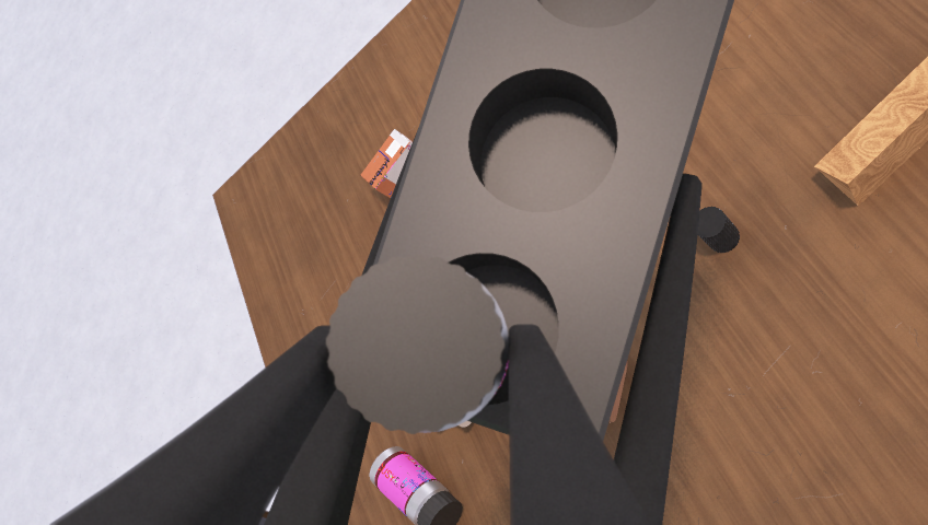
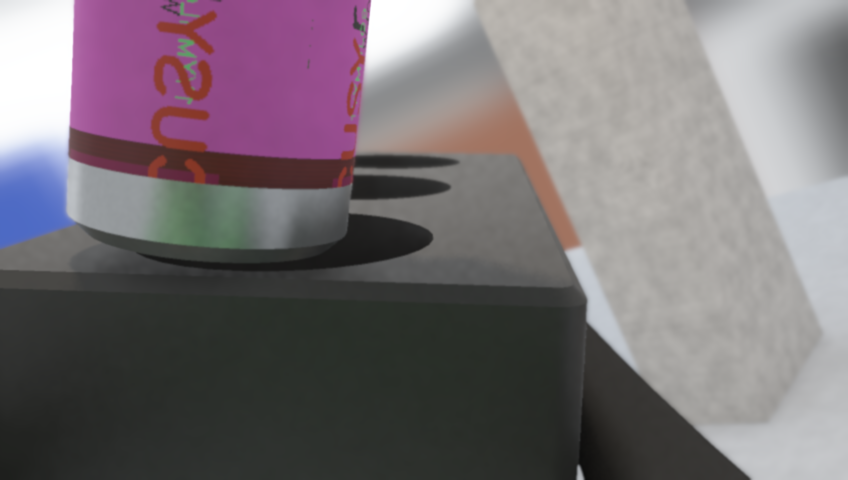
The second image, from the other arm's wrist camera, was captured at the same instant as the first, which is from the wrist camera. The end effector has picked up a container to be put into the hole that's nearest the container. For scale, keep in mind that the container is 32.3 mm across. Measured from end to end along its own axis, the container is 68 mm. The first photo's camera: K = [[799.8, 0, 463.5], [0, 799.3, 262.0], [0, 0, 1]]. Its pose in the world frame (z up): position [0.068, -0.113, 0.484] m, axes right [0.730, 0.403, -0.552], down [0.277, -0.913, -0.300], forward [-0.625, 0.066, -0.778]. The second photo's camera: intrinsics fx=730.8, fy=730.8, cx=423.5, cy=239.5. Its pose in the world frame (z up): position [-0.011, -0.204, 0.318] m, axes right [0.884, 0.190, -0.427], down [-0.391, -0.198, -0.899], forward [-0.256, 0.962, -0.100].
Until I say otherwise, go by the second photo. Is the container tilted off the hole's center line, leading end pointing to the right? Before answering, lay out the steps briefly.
Leading end at x=212, y=234
20 mm back along its center line: x=225, y=67
If it were straight, that would be at x=204, y=66
The difference has a component of 20.9 px to the right
At about 8.88 px/mm, that's 20.9 / 8.88 = 2.4 mm
Its tail end leans asin(2.4 / 20) = 7° that way, so its leading end points to the left
Answer: No

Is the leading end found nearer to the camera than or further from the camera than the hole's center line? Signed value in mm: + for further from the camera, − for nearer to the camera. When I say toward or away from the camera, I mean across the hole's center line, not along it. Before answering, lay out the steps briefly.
Leading end at x=212, y=234, hole at x=287, y=235
Gap along the axis ≈ 1.8 mm
Pushed straight in, it lands at x=213, y=248
Its miss has a component of 10.2 px nearer to the camera
Scale that way ≈ 1.58 px/mm
Offset = 10.2 / 1.58 = 6.5 mm
Answer: -6.5
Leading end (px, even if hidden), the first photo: x=445, y=353
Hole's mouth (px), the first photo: x=482, y=328
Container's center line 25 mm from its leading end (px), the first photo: x=436, y=350
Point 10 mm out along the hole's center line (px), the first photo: x=476, y=325
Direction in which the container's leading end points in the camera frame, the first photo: [0.05, 0.14, 0.99]
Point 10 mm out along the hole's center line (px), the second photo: x=285, y=161
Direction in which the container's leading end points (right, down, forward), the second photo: [-0.13, 0.97, 0.18]
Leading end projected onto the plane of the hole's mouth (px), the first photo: x=446, y=353
